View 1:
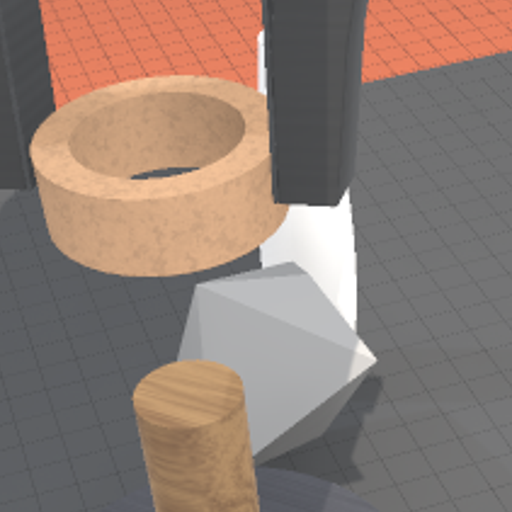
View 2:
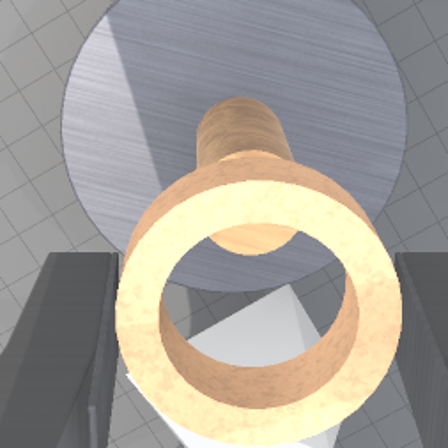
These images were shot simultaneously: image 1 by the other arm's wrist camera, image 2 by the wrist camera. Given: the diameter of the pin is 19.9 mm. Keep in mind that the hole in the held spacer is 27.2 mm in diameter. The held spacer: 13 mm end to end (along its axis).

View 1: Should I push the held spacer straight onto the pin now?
Yes. It's lined up and straight, so push it straight on.
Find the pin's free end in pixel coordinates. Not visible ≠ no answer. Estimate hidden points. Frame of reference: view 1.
(188, 393)
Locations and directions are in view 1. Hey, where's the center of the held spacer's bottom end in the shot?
(169, 210)
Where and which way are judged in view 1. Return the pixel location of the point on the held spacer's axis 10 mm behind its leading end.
(159, 151)
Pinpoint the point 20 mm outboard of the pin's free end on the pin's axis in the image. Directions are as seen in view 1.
(171, 297)
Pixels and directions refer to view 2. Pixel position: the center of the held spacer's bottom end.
(253, 282)
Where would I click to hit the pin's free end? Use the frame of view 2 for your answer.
(251, 203)
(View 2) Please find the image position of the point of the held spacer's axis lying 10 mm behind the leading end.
(257, 309)
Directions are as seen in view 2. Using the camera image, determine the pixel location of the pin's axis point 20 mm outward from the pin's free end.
(258, 239)
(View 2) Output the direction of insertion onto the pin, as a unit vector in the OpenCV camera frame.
[0.00, -0.25, 0.97]
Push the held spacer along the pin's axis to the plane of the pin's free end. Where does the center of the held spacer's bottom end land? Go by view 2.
(242, 210)
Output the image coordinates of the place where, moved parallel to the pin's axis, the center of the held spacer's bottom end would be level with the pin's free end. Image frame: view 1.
(198, 389)
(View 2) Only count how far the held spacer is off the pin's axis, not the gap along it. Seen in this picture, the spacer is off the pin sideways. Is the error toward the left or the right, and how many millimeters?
Toward the left, 1.8 mm
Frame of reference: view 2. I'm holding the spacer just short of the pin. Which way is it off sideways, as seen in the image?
Left.
